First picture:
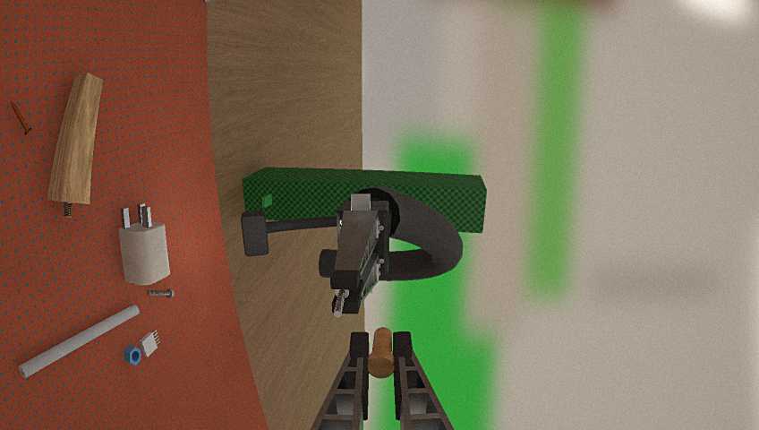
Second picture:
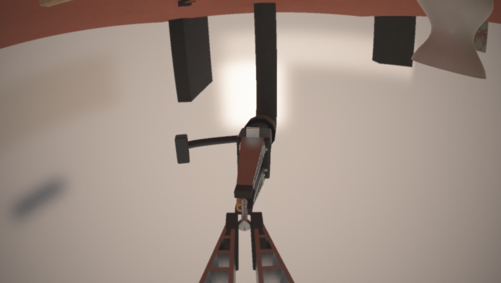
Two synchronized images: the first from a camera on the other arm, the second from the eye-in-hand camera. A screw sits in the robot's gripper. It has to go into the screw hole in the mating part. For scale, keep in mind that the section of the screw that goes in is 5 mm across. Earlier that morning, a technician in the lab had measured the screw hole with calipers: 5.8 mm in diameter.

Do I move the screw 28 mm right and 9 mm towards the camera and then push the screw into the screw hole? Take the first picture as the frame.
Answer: Not yet. Swing the screw's tail end 3° right, pivoting on its tip. Then make that move, and slide it straight in.
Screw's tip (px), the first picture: (337, 314)
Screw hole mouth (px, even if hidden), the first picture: (383, 334)
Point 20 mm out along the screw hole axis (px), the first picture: (384, 317)
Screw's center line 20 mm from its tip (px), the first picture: (340, 300)
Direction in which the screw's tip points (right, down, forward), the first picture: [0.00, 0.22, -0.98]
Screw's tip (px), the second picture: (244, 201)
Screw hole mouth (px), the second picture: (240, 207)
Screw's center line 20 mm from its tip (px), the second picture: (244, 214)
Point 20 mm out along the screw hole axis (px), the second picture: (240, 219)
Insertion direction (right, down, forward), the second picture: [-0.04, -0.35, 0.94]
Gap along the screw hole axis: 30 mm
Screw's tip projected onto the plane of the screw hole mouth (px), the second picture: (243, 184)
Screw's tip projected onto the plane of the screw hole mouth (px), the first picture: (329, 339)
